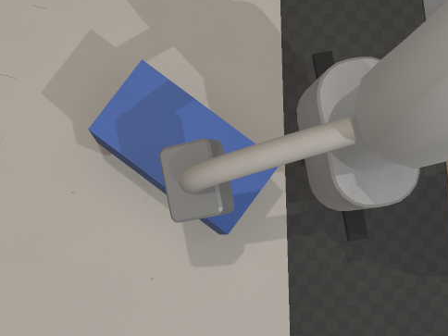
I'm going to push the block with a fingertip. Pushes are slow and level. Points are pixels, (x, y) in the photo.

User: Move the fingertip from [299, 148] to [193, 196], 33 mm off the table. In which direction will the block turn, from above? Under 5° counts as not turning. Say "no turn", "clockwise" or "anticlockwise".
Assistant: clockwise
